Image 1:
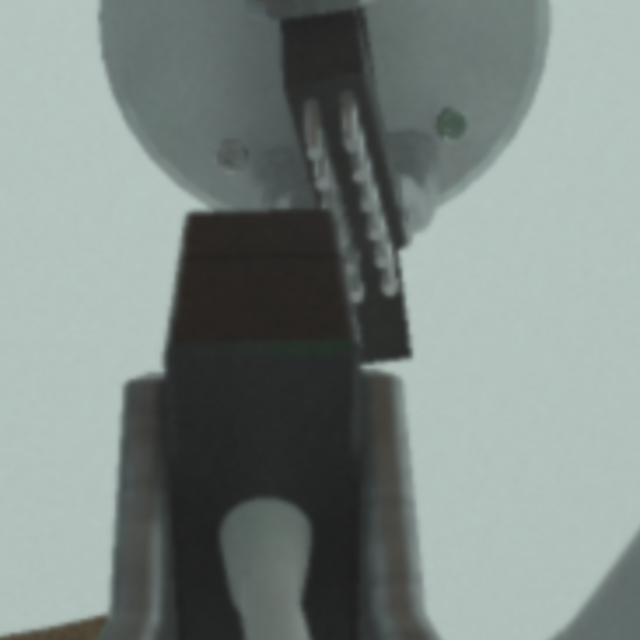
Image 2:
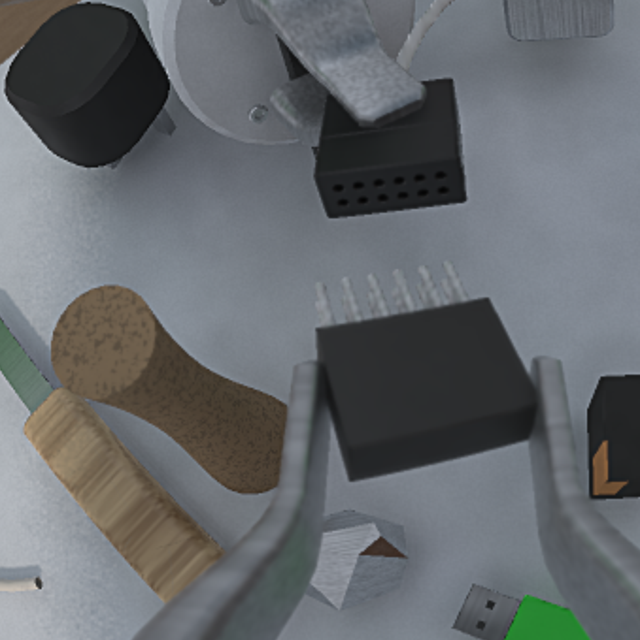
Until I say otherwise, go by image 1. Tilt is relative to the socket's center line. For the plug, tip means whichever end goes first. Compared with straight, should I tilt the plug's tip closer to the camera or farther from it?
Closer to the camera.

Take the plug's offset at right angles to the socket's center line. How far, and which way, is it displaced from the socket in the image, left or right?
8.9 mm right
